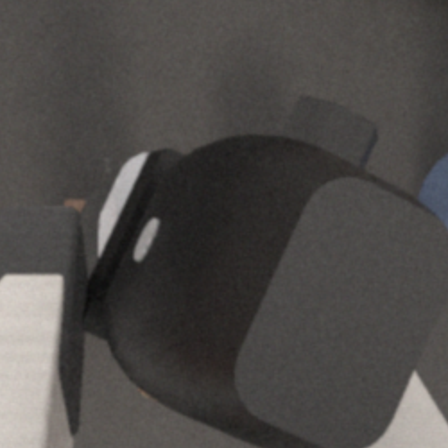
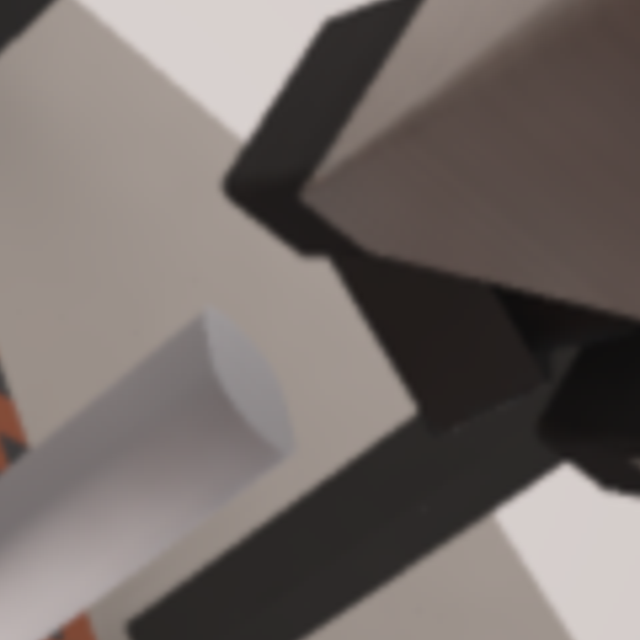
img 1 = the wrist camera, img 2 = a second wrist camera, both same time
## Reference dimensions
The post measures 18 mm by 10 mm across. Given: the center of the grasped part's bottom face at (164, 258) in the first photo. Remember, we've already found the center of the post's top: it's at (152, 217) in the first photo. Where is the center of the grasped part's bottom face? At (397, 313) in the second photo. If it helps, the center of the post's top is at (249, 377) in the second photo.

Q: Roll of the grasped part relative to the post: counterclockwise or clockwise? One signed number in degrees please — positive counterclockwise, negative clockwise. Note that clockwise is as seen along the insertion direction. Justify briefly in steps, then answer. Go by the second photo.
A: Across its leading end, its midline runs from (345, 226) to (449, 400)
Matched to the post, that would run from (343, 239) to (448, 383)
So it's rolled about 24° clockwise
Final answer: -24
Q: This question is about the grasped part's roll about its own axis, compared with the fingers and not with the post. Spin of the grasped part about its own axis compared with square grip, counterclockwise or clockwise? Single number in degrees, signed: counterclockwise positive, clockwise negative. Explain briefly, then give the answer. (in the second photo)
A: Across its leading end, its midline runs from (345, 226) to (449, 400)
Square in the fingers, that would run from (344, 241) to (447, 381)
So it's rolled about 26° clockwise
Final answer: -26
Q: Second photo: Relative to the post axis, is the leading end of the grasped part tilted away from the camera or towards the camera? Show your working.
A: If it were straight, the grasped part would be seen about 82° from end-on
It's seen about 79° from end-on
Its tail end leans 82 - 79 = 3° towards the camera, so its leading end points away from the camera
Final answer: Away
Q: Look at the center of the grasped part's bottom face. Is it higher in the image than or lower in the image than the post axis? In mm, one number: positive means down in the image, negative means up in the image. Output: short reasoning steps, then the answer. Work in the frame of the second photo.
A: Leading end at (397, 313), post at (249, 377)
Gap along the axis ≈ 13.3 mm
Pushed straight on, it lands at (259, 418)
Its miss has a component of 38.7 px down in the image
Scale that way ≈ 12.76 px/mm
Offset = 38.7 / 12.76 = 3.0 mm
Final answer: 3.0
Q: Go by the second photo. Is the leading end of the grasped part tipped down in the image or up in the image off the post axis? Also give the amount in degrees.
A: 10 deg up
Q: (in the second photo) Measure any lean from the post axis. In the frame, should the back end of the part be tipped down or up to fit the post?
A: up
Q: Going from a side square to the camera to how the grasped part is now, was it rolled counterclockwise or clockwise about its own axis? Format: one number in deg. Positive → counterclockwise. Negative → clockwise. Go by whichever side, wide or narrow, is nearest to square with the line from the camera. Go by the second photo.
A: 6
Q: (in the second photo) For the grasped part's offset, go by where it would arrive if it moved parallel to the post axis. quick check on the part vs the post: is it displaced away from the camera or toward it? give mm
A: toward the camera, 5.5 mm
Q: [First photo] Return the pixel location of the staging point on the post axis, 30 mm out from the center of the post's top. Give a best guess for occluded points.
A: (179, 191)
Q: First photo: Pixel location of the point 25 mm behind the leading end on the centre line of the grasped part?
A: (223, 277)
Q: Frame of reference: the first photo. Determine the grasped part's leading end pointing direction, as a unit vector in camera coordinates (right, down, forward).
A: [-0.25, -0.03, 0.97]
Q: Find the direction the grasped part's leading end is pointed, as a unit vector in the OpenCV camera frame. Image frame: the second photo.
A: [-0.77, 0.47, 0.43]
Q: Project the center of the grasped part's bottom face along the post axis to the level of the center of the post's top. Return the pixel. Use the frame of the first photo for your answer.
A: (153, 263)
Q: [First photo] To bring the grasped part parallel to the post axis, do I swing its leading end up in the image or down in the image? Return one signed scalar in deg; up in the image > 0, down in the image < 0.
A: -7
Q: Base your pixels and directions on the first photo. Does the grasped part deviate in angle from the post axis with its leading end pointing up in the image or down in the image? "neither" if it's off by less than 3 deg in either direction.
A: Up
